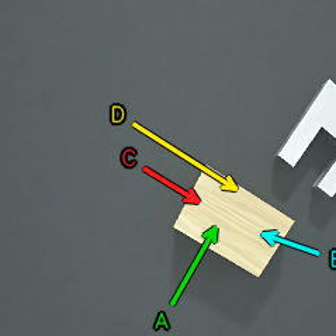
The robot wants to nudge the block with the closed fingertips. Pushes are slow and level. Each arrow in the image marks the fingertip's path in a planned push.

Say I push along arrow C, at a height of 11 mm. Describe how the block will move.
It slides along with almost no turn.
